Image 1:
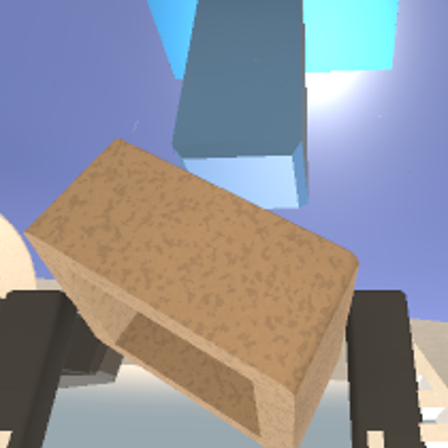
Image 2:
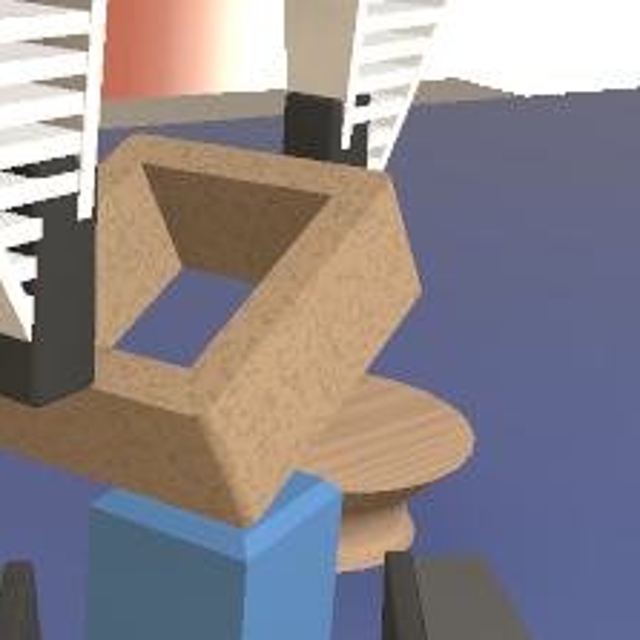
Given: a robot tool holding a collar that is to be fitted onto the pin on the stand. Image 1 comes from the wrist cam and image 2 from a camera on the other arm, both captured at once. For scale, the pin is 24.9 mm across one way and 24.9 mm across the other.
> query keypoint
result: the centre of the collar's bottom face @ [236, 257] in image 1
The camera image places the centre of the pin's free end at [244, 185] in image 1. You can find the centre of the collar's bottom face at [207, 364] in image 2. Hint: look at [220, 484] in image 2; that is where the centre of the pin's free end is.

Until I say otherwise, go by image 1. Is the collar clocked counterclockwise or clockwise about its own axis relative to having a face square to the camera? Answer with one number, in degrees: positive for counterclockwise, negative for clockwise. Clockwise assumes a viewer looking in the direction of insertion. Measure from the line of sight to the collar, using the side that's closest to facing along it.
18
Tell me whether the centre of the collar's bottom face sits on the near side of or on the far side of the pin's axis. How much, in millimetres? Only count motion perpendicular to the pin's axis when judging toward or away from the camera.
3.1 mm to the near side
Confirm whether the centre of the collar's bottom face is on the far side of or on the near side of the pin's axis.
near side
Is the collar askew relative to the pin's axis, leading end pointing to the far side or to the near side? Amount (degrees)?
1 degree to the far side
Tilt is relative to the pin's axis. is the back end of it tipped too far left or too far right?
left
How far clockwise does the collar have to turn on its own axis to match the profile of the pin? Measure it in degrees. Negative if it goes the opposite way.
-4
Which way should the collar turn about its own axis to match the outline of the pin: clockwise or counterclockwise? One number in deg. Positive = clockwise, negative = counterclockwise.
-4
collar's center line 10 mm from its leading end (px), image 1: [204, 306]
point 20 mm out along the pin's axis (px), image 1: [237, 282]
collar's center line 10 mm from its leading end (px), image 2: [184, 309]
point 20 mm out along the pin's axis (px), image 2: [228, 346]
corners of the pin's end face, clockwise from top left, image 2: [111, 490], [200, 438], [324, 478], [243, 537]
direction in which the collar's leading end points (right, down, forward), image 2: [0.24, 0.77, 0.59]
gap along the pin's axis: 16.6 mm
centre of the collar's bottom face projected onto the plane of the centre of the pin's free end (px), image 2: [200, 477]
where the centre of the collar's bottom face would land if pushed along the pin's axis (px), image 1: [242, 177]
